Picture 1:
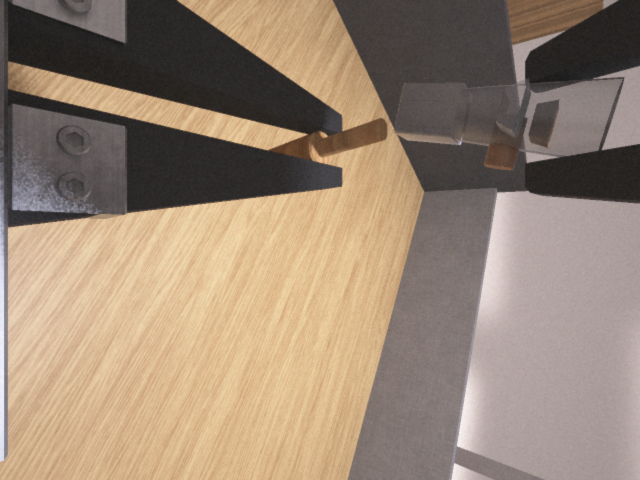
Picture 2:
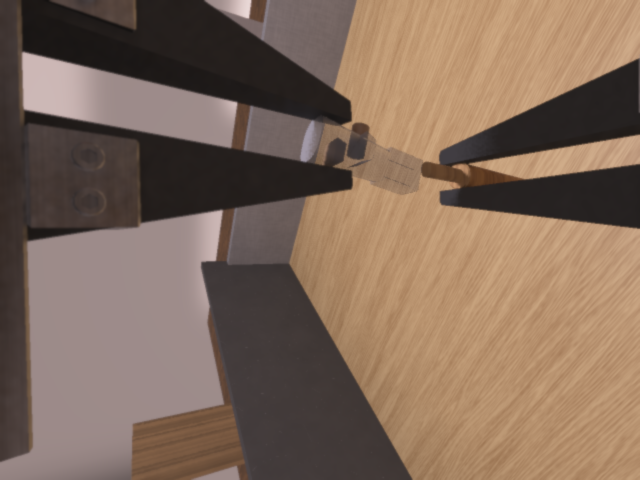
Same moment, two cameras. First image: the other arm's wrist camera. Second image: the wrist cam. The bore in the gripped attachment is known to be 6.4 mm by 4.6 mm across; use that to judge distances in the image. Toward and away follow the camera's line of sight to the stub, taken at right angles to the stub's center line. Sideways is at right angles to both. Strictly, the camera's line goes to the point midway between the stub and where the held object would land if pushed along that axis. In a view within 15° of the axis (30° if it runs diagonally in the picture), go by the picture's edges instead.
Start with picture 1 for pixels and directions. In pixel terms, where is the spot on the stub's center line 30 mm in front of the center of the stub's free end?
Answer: (498, 92)

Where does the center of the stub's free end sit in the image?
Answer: (382, 129)

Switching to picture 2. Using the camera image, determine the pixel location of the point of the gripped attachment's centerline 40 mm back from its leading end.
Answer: (317, 141)

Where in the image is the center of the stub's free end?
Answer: (426, 169)

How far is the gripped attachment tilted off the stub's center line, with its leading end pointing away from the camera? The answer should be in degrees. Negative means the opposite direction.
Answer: -19

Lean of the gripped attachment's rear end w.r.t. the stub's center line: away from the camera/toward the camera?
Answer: away

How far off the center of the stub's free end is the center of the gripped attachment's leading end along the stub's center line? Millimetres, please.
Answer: 5.4 mm

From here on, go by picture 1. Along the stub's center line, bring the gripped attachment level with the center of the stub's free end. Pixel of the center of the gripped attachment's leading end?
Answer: (388, 118)

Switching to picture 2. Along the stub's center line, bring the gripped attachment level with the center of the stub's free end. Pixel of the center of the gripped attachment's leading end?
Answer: (419, 179)

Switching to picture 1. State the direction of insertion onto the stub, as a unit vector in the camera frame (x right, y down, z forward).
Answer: [-0.64, 0.00, 0.77]

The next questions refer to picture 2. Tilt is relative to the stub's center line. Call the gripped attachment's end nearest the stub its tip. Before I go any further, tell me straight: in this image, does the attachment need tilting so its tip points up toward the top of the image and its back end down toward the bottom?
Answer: Yes

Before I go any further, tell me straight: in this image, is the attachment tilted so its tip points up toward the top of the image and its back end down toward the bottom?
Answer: No

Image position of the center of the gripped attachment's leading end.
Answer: (411, 178)

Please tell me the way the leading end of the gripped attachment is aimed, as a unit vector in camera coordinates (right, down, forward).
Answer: [0.88, 0.23, 0.41]

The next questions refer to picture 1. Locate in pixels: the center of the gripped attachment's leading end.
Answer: (405, 113)

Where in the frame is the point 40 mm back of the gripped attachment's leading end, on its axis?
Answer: (594, 121)

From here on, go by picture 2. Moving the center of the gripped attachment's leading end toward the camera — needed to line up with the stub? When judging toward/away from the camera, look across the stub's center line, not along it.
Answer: yes

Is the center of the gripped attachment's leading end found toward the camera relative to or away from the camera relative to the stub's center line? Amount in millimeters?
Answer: away, 1.6 mm

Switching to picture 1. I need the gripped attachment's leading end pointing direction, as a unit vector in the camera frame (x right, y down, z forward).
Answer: [-0.80, -0.25, 0.54]
